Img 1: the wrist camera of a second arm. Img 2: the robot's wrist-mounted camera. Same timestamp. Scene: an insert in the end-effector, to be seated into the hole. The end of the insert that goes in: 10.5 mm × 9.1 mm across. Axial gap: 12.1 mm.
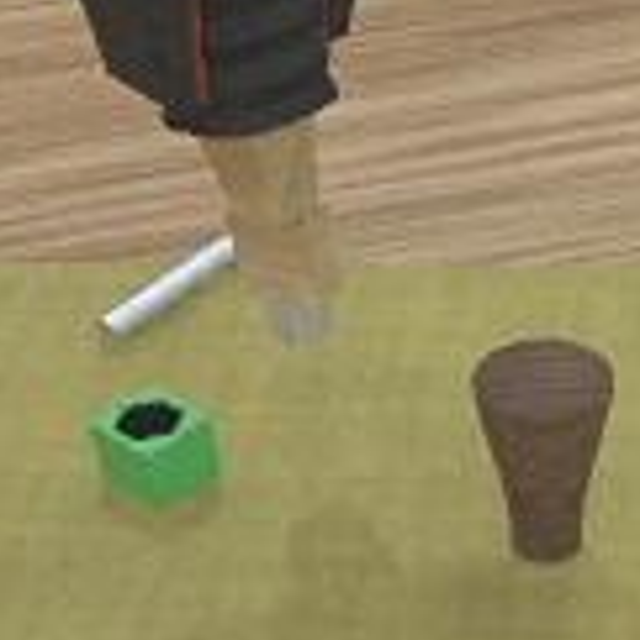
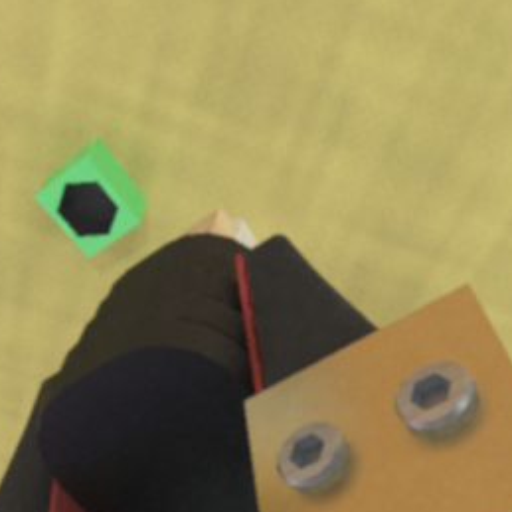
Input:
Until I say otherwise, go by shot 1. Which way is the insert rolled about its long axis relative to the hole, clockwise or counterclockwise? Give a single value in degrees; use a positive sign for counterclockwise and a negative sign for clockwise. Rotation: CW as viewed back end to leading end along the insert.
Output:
0
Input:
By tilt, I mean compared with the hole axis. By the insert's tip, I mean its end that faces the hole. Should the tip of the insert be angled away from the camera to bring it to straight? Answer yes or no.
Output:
yes
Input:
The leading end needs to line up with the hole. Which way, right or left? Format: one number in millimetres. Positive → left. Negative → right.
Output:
27.7
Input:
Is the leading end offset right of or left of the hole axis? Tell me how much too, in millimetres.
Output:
right, 27.7 mm
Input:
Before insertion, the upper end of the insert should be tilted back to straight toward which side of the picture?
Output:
Right
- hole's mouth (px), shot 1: (148, 420)
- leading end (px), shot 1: (304, 332)
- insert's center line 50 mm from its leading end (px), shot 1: (229, 16)
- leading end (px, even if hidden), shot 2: (229, 244)
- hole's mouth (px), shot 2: (87, 209)
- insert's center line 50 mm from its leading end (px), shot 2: (189, 382)
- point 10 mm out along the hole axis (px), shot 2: (76, 231)
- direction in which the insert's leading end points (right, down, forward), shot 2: [0.08, -0.55, 0.83]
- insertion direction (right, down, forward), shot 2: [0.01, -0.65, 0.76]
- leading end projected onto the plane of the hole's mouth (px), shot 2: (231, 217)
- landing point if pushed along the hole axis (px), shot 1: (314, 394)
